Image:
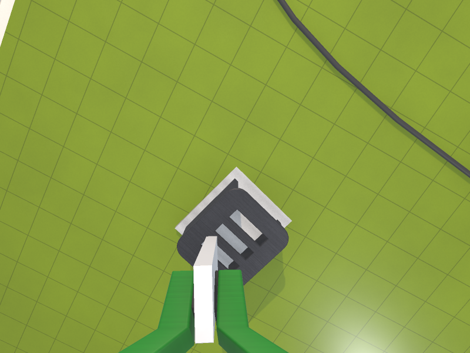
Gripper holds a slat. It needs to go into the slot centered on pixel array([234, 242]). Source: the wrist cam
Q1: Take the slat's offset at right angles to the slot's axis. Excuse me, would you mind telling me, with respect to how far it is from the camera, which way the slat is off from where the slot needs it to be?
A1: Too far from the camera
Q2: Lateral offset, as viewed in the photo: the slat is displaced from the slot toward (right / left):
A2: Left
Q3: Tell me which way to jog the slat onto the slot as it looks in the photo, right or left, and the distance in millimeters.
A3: Right, 11.3 millimeters
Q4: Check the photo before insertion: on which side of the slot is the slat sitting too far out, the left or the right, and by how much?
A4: The left, 11.3 mm
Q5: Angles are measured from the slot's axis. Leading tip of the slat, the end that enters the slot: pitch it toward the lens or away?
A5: Toward the lens
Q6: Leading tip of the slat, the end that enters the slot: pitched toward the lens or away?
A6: Away
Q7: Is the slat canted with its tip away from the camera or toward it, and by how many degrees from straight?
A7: Tip away from the camera, 15°
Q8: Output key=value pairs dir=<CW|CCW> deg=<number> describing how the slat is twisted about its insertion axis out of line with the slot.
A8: dir=CW deg=44
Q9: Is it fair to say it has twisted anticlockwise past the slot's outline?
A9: No
